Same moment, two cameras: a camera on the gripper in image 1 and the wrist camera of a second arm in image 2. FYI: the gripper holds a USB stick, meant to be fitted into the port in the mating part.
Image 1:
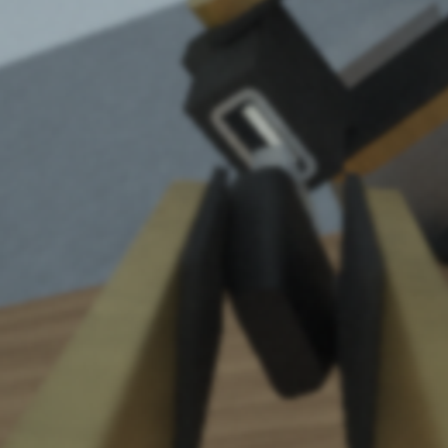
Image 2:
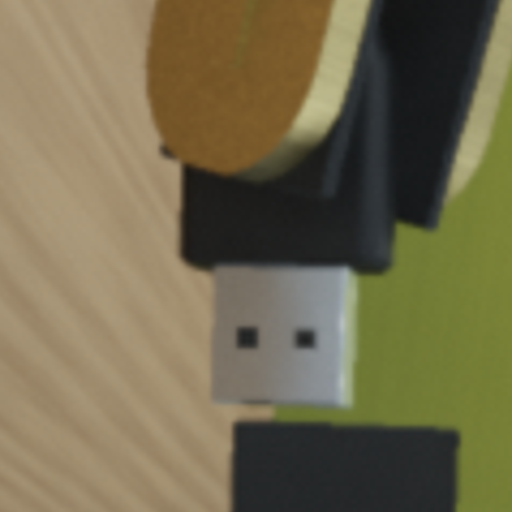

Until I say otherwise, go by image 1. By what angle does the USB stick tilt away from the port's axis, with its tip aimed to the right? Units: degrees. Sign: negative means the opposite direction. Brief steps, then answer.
Tip at [286, 184]
30 mm back along its center line: [280, 321]
If it were straight, that would be at [273, 325]
The difference has a component of 6.4 px to the right
At about 9.61 px/mm, that's 6.4 / 9.61 = 0.7 mm
Its tail end leans asin(0.7 / 30) = 1° that way, so its tip points to the left
Answer: -1

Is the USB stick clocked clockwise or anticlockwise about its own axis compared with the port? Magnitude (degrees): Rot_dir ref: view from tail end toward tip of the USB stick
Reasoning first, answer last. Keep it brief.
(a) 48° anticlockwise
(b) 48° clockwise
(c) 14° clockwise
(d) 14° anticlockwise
Across its tip, its midline runs from [270, 190] to [303, 179]
Matched to the port, that would run from [272, 193] to [300, 175]
So it's rolled about 14° clockwise
Answer: c

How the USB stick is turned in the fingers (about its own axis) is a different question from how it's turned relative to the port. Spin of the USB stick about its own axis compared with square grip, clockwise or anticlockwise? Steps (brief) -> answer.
Across its tip, its midline runs from [270, 190] to [303, 179]
Square in the fingers, that would run from [269, 183] to [304, 185]
So it's rolled about 25° anticlockwise
Answer: Anticlockwise

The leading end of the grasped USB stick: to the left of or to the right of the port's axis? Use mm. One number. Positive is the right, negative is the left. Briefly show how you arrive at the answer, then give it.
Tip at [286, 184], port at [264, 142]
Gap along the axis ≈ 1.7 mm
Pushed straight in, it lands at [287, 178]
Its miss has a component of 26.7 px to the right
Scale that way ≈ 7.77 px/mm
Offset = 26.7 / 7.77 = 3.4 mm
Answer: 3.4

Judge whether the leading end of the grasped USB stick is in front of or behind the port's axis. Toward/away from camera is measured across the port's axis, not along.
Behind

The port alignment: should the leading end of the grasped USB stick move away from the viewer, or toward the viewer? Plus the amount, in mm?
4.8 mm toward
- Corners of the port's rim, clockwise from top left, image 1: [218, 116], [250, 95], [309, 167], [278, 187]
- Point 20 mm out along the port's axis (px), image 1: [253, 224]
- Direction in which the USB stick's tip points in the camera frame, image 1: [-0.01, -0.46, 0.89]
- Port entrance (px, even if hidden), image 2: [346, 427]
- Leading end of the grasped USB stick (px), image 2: [281, 405]
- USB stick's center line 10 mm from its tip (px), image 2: [285, 291]
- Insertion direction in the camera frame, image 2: [-0.04, 1.00, 0.03]
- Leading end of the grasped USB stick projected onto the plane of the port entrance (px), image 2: [280, 424]
